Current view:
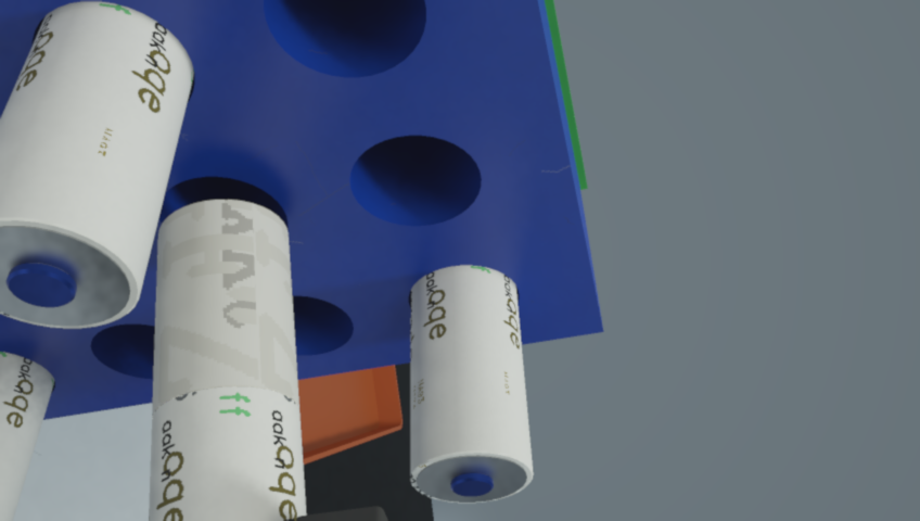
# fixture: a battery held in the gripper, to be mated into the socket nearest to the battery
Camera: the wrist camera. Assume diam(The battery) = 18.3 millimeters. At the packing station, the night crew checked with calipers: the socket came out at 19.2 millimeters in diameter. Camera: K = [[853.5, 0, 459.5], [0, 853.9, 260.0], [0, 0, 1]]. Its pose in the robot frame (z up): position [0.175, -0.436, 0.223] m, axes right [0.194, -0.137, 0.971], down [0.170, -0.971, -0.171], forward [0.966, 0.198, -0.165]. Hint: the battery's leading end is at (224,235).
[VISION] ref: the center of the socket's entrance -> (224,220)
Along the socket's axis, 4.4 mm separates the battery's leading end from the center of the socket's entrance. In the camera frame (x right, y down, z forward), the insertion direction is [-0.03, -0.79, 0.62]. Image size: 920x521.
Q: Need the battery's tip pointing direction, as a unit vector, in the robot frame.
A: [0.34, 0.93, -0.10]
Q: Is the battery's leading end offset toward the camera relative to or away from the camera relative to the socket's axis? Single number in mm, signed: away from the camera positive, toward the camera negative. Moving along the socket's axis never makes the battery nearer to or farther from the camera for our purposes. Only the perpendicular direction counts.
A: -1.9
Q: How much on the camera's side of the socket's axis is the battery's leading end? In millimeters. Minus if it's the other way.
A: 1.9
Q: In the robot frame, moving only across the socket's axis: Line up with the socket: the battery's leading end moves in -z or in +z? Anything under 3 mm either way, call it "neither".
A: neither
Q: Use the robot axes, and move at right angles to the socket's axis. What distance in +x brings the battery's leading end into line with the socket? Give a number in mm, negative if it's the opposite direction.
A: 1.2
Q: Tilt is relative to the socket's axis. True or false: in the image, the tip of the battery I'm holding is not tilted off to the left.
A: False
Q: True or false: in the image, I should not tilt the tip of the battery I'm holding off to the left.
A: True
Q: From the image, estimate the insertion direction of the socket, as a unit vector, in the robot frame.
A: [0.46, 0.89, 0.00]
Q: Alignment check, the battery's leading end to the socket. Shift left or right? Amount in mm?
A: left, 0.4 mm
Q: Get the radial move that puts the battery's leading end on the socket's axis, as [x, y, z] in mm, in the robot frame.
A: [1.2, -0.6, -1.4]
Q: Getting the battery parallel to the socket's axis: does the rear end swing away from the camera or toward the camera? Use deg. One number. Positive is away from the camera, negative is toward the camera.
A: -3.0
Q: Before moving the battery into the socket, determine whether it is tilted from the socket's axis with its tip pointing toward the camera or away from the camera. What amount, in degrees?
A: toward, 3.0 degrees
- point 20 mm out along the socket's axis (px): (203,331)
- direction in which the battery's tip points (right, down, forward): [-0.16, -0.83, 0.53]
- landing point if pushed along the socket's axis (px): (228,212)
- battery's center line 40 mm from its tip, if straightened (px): (177,496)
